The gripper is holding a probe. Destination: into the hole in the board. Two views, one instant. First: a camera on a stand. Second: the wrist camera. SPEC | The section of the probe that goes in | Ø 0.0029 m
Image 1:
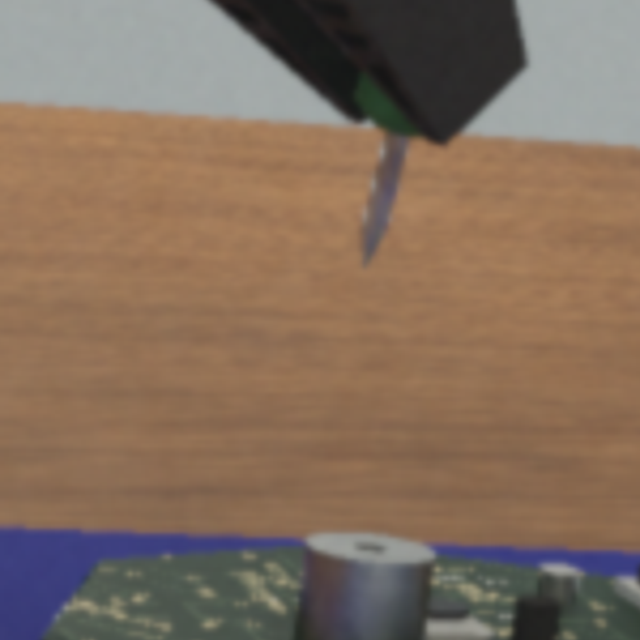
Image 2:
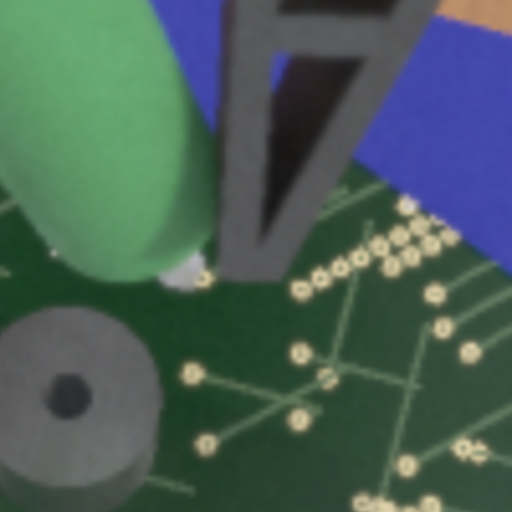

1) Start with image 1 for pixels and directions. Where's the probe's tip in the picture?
(363, 267)

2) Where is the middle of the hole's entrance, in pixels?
(371, 547)

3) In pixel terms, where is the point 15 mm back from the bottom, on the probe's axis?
(398, 134)

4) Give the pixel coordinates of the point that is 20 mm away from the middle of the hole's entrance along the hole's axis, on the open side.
(396, 353)

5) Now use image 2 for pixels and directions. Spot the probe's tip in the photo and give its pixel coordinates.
(192, 286)

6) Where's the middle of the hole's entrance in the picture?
(67, 396)

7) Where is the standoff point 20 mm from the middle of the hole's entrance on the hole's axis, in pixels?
(63, 318)

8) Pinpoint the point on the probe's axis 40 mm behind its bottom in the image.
(26, 22)

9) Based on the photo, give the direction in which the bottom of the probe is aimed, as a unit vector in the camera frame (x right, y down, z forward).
[0.19, 0.24, 0.95]

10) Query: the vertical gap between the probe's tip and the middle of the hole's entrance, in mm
27.5 mm

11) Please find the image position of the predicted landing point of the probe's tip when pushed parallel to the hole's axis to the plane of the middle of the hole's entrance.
(177, 398)

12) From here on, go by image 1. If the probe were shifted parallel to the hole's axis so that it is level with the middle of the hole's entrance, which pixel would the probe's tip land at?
(329, 529)

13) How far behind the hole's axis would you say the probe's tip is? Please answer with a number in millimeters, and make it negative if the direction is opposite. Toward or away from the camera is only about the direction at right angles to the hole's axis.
6.7

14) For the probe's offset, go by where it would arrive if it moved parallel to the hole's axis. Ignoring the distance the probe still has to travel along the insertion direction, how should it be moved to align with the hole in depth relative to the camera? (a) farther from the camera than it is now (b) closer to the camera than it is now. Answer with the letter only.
b

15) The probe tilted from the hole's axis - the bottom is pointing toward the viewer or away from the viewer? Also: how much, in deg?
away, 11°

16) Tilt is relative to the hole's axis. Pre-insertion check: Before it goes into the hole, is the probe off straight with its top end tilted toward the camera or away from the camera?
Its top end is tilted 11° toward the camera.

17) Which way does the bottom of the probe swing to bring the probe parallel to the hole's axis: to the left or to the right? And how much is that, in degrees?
right, 7°

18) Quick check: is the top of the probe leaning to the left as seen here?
No.

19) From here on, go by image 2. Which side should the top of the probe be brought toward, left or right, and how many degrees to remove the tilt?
Right, 13°

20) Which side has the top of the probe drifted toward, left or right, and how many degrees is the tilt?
Left, 13°
